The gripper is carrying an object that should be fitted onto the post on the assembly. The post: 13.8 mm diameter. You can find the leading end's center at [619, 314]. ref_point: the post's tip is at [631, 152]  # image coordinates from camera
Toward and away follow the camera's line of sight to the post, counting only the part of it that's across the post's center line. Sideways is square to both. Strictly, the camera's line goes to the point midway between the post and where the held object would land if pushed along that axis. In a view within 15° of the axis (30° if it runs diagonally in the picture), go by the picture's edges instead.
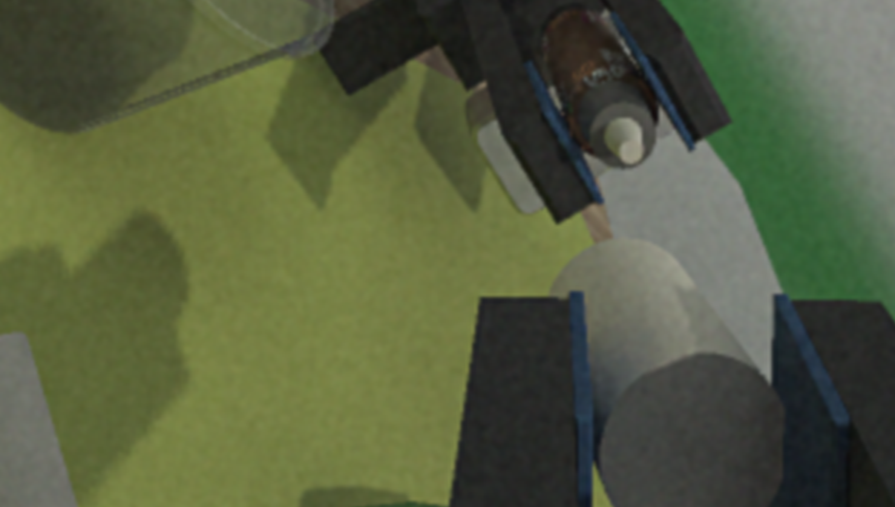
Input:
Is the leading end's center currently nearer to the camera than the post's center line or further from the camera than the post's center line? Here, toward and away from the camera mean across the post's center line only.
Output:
Nearer
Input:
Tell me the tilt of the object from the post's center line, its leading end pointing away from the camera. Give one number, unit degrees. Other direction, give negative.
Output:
-3
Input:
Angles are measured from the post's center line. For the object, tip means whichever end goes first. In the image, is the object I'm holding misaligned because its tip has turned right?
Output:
No
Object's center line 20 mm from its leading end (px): [665, 396]
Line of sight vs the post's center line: 18 degrees
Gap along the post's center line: 69.9 mm
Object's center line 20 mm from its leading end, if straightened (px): [645, 396]
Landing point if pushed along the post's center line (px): [568, 149]
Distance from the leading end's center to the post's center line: 11.2 mm
